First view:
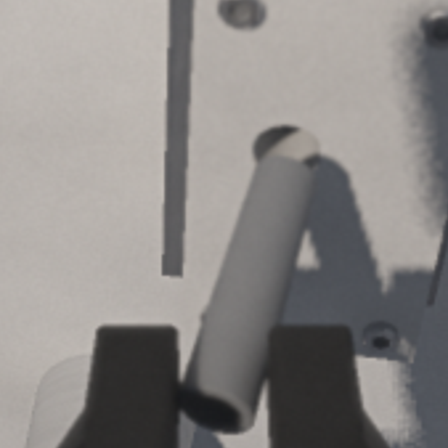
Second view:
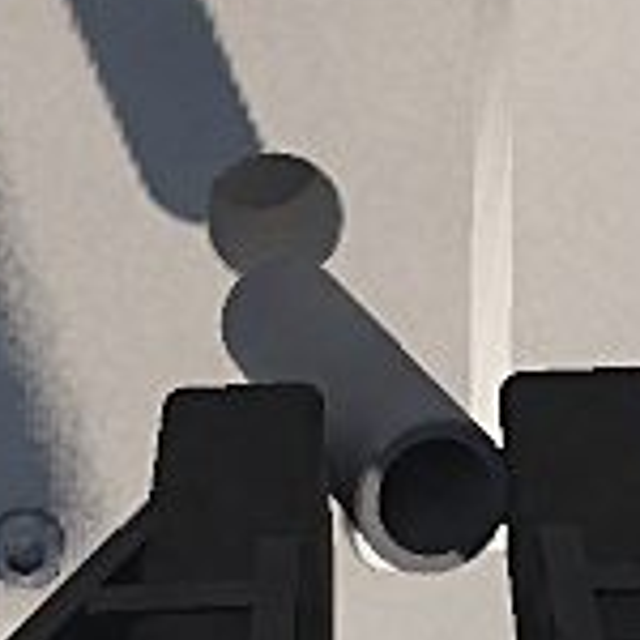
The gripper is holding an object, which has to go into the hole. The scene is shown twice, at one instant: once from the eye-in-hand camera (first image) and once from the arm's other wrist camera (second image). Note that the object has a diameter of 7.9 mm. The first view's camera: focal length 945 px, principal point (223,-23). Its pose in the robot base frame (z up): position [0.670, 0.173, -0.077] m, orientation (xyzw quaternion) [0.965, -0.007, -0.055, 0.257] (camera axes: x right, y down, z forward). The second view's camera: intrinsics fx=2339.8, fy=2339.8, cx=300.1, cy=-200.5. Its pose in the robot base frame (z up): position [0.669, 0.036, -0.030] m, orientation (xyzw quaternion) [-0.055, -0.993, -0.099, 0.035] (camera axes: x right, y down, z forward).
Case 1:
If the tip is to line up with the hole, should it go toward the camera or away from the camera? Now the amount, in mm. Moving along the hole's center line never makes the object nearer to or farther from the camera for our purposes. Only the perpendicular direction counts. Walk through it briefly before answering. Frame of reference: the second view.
The second view: tip at (283,319), hole at (273,218)
The first view: tip at (285,179), hole at (286,153)
Let g be the gap along the axis, d the offset away from the second view's camera, and s the offset to the right in the second view
s ≈ -0.5 mm
In the second view it looks 6.1 mm out along the axis: 0.37 g + 0.93 d = 6.1
In the first view it looks 3.1 mm out along the axis: 0.65 g - 0.76 d + 0.1 s = 3.1
Solving: g = 8.5 mm, d = 3.2 mm
=> Toward, 3.2 mm

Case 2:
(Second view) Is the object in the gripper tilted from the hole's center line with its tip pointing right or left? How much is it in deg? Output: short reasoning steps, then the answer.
Tip at (283,319)
30 mm back along its center line: (433,494)
If it were straight, that would be at (329,574)
The difference has a component of 116.9 px right
At about 20.67 px/mm, that's 116.9 / 20.67 = 5.7 mm
Its rear end leans asin(5.7 / 30) = 11° that way, so its tip points left
=> Left, 11°

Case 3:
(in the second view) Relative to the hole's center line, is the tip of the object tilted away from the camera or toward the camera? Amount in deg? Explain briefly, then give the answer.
Tip at (283,319)
30 mm back along its center line: (433,494)
If it were straight, that would be at (329,574)
The difference has a component of 51.8 px toward the camera
At about 18.9 px/mm, that's 51.8 / 18.9 = 2.7 mm
Its rear end leans asin(2.7 / 30) = 5° that way, so its tip points away from the camera
=> Away, 5°

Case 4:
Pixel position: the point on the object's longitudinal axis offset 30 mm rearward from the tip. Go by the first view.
(215,408)

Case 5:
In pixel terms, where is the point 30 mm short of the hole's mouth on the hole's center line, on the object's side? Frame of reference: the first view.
(273,344)

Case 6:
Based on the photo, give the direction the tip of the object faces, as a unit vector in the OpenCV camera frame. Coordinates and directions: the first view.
[0.28, -0.57, 0.77]

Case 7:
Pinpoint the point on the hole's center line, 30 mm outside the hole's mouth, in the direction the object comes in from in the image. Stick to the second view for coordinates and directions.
(313,432)

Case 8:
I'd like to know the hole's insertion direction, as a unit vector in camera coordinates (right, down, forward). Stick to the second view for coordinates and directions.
[-0.08, -0.19, 0.98]

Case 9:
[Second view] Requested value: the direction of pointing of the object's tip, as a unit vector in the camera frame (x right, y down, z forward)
[-0.25, -0.07, 0.97]

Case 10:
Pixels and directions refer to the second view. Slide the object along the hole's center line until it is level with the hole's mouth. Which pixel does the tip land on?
(274,265)

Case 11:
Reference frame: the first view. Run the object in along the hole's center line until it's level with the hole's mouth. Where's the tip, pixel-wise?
(288,133)

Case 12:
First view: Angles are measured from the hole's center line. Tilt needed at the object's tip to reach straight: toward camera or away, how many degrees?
Away, 7°

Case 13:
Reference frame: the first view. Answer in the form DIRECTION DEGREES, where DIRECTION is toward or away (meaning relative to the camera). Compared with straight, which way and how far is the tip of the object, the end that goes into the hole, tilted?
toward 7
